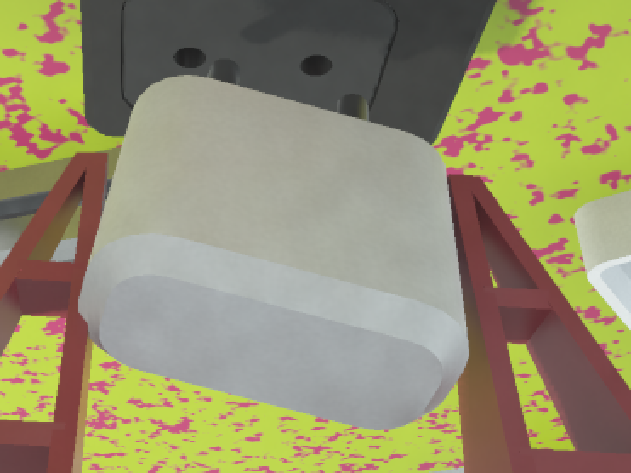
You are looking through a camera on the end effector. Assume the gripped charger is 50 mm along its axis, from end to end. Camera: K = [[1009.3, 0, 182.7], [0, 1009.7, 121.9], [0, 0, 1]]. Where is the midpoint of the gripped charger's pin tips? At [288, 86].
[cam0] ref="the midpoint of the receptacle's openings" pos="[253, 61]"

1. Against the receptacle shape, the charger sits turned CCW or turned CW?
CW
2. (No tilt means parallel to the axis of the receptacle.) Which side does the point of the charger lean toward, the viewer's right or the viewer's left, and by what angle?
The viewer's right, 4°
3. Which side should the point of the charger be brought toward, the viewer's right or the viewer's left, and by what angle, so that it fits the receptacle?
The viewer's left, 4°
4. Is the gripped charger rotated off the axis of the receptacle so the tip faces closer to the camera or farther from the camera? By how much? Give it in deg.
farther, 17°
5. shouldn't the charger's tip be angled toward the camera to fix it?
yes
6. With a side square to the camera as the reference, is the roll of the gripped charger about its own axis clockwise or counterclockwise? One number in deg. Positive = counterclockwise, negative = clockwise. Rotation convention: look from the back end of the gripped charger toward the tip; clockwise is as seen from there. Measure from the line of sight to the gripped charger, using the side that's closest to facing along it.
-14
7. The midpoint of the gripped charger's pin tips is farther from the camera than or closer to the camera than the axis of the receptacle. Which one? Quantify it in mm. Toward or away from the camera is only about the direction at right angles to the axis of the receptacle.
closer, 2.3 mm
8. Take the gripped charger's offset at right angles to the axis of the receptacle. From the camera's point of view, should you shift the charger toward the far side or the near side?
The far side
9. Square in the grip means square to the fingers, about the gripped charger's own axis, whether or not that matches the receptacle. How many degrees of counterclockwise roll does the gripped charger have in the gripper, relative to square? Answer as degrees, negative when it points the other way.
-10
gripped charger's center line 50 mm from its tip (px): [268, 355]
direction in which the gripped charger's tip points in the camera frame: [0.13, -0.59, 0.80]
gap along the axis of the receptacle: 6.8 mm
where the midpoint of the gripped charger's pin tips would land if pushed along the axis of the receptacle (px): [287, 51]
